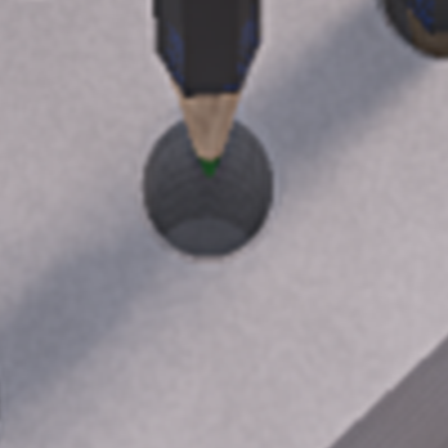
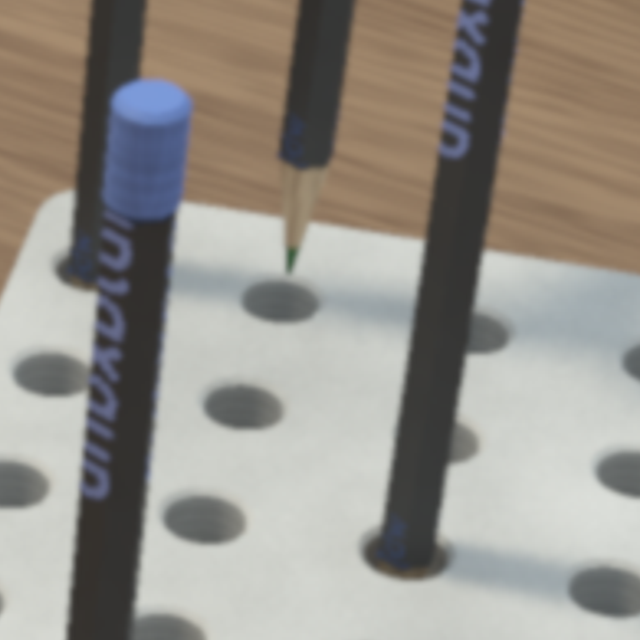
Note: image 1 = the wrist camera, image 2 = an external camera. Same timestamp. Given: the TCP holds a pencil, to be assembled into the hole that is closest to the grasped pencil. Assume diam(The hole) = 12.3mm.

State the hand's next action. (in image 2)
It's lined up and straight, so push it straight in.
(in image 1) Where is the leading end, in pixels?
(209, 172)
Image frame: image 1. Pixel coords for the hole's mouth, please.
(208, 178)
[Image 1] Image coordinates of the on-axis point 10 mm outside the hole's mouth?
(209, 124)
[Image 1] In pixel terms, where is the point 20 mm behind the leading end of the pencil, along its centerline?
(208, 56)
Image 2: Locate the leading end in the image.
(289, 272)
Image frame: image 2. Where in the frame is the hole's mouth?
(280, 297)
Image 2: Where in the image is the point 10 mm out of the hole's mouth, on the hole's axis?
(287, 243)
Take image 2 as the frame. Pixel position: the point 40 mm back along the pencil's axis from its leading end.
(320, 50)
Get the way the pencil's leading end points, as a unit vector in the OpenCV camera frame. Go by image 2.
[0.01, 0.73, 0.68]
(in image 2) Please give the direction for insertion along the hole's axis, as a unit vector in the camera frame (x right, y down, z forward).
[0.02, 0.74, 0.67]
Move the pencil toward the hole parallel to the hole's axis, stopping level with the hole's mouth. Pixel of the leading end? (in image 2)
(286, 294)
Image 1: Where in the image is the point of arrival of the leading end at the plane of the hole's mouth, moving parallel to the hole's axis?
(209, 194)
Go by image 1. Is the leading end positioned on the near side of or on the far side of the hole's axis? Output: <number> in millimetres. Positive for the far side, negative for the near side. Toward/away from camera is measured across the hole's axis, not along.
-1.3
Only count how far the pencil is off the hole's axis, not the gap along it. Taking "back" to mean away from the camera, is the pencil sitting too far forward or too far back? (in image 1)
too far forward
